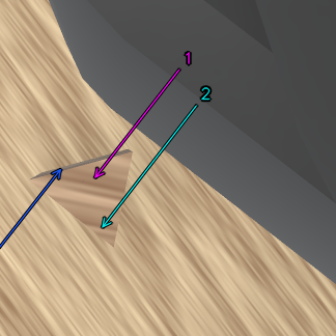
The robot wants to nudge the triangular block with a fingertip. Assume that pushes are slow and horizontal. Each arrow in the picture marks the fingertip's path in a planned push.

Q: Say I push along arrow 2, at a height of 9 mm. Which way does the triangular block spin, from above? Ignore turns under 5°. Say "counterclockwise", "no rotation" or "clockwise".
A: clockwise
